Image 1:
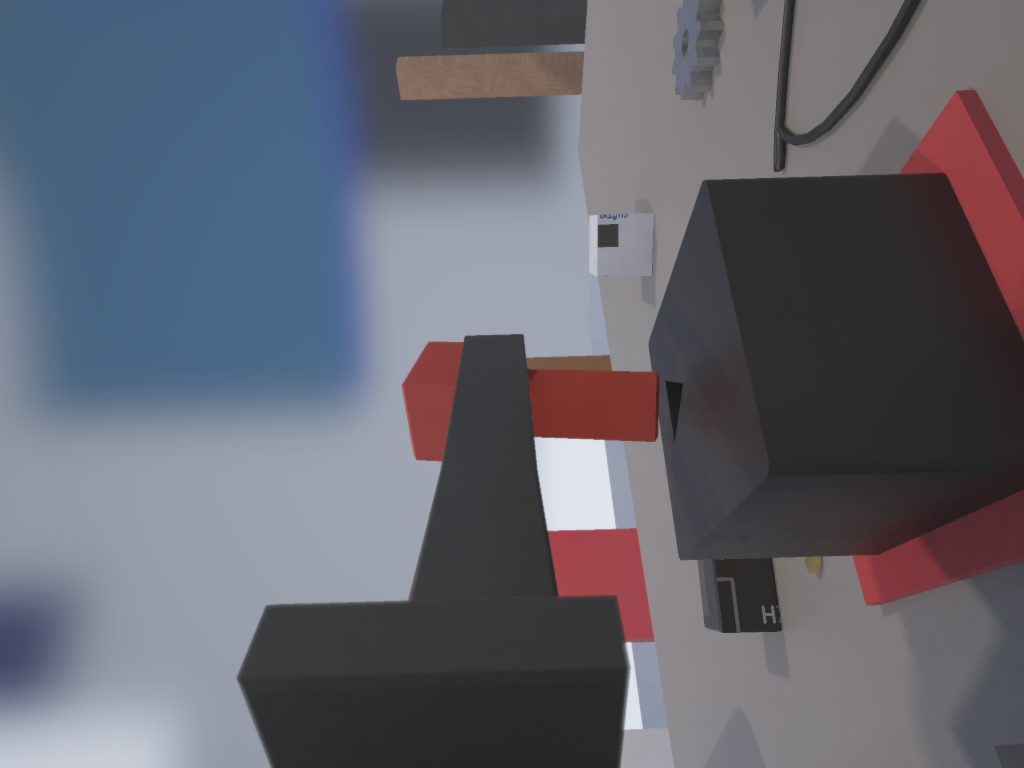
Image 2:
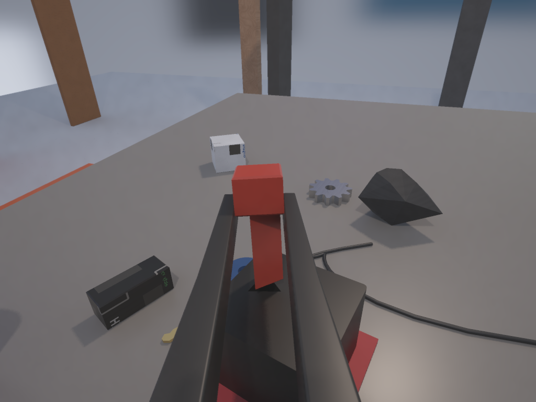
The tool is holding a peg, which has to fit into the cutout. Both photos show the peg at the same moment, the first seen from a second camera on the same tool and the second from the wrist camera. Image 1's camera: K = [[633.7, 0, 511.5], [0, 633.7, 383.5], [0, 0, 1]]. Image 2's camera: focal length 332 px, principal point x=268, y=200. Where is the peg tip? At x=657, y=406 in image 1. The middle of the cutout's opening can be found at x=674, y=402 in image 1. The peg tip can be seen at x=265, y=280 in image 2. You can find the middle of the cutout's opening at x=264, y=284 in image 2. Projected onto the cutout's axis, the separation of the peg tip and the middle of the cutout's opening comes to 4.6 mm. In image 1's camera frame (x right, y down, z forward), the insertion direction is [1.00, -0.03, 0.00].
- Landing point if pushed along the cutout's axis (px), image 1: x=675, y=405
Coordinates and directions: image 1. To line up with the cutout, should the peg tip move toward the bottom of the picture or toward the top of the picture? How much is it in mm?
Up, 0.9 mm
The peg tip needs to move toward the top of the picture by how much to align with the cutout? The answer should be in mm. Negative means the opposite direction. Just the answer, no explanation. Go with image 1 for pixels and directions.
0.9
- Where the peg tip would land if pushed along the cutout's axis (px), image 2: x=265, y=286
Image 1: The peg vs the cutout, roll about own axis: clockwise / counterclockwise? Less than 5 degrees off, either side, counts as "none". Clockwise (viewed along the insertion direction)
Counterclockwise
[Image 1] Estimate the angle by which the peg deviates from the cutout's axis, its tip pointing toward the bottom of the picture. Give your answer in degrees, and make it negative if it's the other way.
3
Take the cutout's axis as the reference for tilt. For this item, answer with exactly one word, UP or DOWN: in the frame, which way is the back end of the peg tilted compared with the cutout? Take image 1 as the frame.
UP
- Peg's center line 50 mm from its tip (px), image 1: x=468, y=400
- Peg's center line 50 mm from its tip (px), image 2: x=259, y=196
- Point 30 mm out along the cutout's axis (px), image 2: x=263, y=242
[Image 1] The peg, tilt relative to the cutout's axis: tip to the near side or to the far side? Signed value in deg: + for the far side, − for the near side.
-9
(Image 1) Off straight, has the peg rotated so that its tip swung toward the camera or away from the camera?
Toward the camera
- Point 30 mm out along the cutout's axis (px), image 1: x=558, y=405
